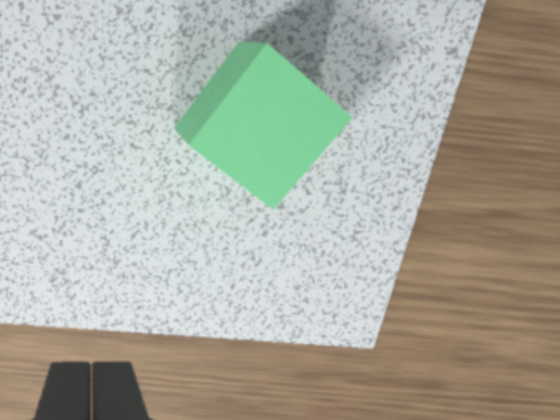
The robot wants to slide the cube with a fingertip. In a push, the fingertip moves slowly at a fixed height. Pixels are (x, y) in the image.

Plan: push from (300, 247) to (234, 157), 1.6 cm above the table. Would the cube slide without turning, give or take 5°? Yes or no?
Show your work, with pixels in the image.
In the image, it goes mostly up.
The center of mass is at (255, 123). Projected to the push's height, it's at (251, 121).
The push's line passes left of the center of mass.
Pushing up, left of the center of mass, turns it clockwise.
Answer: No
